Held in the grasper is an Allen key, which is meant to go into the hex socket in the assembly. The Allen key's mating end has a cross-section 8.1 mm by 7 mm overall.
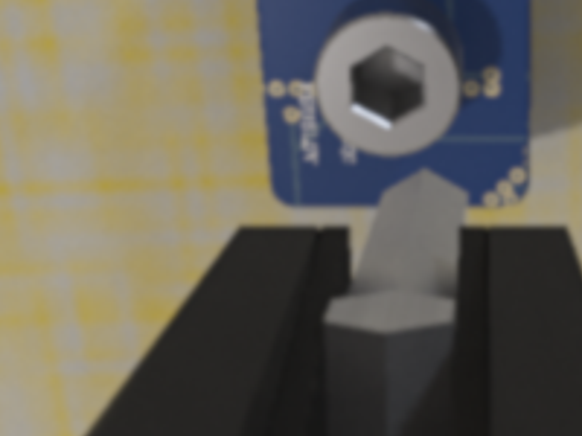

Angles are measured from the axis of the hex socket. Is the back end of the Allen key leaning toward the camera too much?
Yes
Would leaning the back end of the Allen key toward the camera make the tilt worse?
Yes
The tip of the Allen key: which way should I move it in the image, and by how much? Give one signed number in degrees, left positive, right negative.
2°
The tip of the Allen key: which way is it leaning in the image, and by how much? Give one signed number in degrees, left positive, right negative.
-2°
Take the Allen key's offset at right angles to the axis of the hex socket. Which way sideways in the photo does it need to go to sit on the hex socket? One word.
left
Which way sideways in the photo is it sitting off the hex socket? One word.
right
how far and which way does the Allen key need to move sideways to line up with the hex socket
5.3 mm left
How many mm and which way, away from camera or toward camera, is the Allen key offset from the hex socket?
1.2 mm toward the camera.
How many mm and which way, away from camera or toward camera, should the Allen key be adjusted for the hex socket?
1.2 mm away from the camera.
